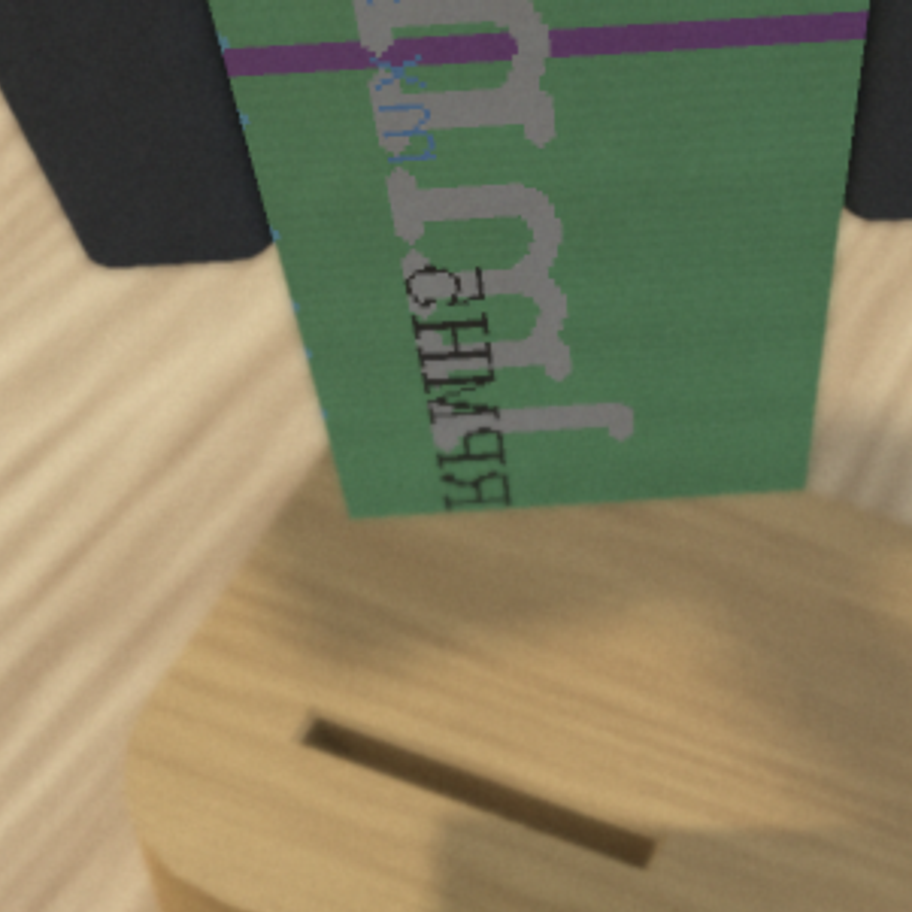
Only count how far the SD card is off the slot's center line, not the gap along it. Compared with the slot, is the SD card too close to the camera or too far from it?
Too far
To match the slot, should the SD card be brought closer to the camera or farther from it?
Closer
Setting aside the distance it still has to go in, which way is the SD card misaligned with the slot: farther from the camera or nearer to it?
Farther
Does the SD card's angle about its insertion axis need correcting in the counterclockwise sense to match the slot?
No.
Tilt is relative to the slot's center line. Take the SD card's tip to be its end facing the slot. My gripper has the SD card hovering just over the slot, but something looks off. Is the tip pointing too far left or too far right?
Too far right.
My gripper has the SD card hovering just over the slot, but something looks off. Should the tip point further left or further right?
Further left.
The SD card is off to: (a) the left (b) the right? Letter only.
b
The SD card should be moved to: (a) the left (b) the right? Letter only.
a
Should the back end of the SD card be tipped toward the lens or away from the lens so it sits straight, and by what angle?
Away from the lens, 8°
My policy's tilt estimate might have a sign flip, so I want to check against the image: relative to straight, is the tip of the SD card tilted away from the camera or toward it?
The tip is tilted away from the camera.
